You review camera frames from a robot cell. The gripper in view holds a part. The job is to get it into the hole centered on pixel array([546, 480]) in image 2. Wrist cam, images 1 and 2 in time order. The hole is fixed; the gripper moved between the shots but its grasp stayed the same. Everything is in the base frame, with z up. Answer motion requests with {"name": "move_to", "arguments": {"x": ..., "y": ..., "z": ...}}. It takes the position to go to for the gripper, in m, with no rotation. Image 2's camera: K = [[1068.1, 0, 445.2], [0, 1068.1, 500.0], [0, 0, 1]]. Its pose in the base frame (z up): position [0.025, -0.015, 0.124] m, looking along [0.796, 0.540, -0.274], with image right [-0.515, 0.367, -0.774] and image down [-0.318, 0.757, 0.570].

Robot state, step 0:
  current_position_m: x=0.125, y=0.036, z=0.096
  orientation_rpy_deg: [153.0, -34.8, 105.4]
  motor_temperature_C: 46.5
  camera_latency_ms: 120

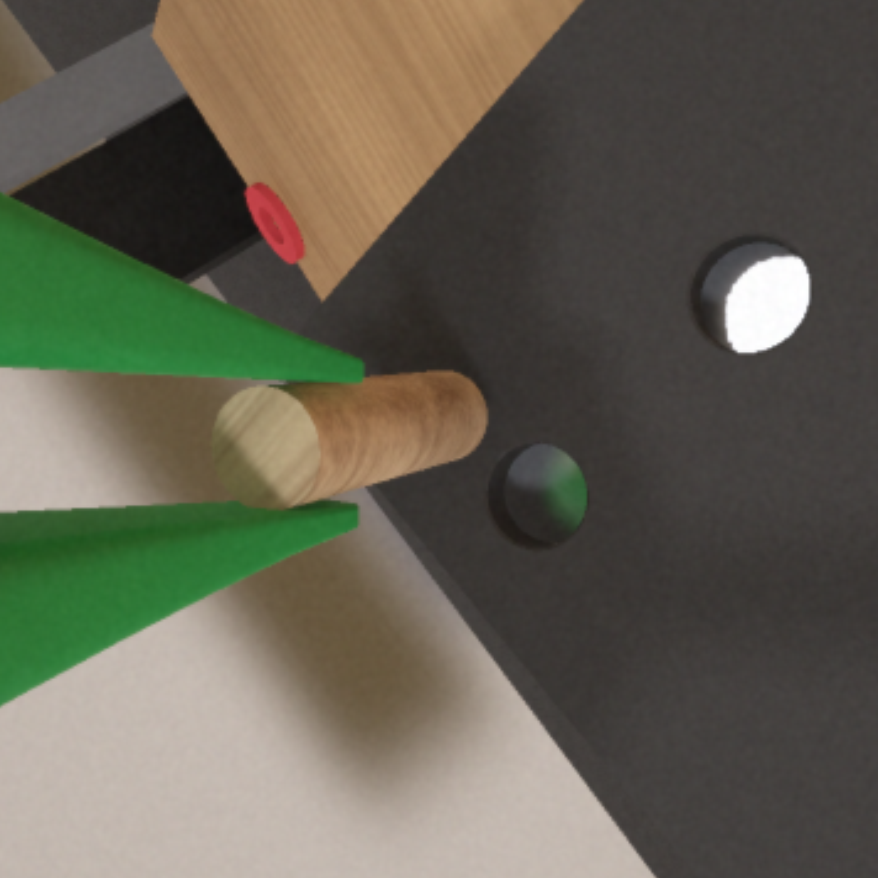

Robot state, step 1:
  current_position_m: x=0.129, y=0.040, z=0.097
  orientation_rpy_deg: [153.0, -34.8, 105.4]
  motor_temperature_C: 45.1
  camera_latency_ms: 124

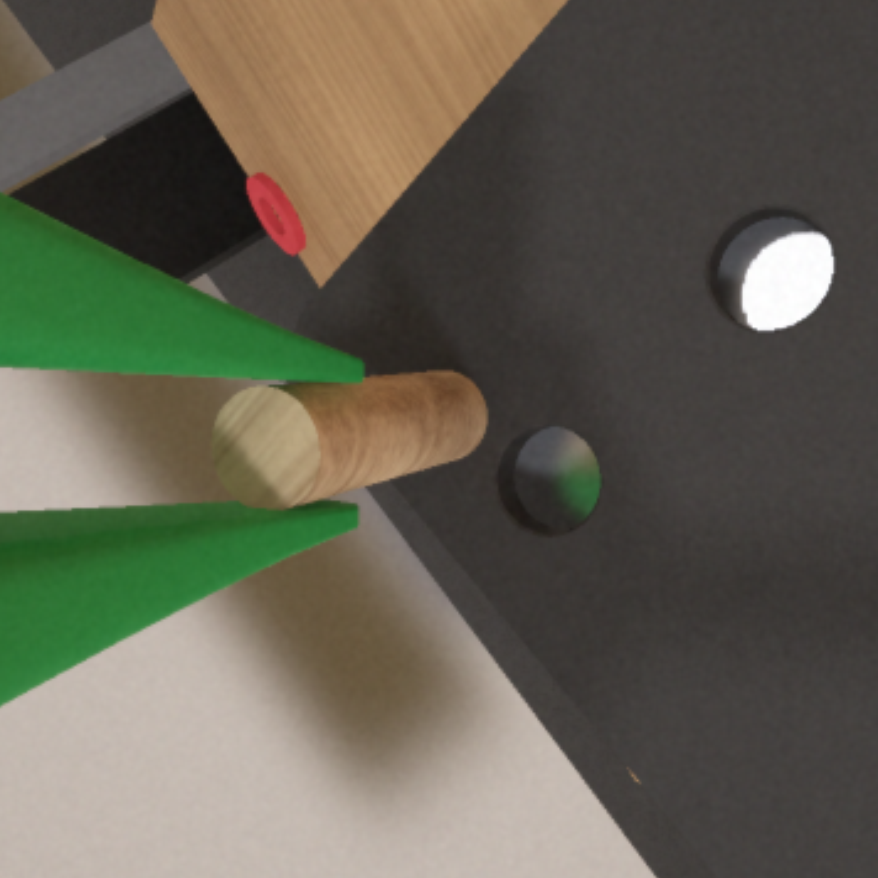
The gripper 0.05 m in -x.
{"name": "move_to", "arguments": {"x": 0.079, "y": 0.040, "z": 0.097}}
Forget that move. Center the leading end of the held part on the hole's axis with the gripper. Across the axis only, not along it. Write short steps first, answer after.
Now at x=0.129, y=0.040, z=0.097
Move by x=-0.014, y=0.009, z=-0.004
x: 0.129 - 0.014 = 0.115
y: 0.040 + 0.009 = 0.049
z: 0.097 - 0.004 = 0.093
Answer: {"name": "move_to", "arguments": {"x": 0.115, "y": 0.049, "z": 0.093}}
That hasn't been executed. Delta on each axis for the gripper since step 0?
x=0.004, y=0.004, z=0.001
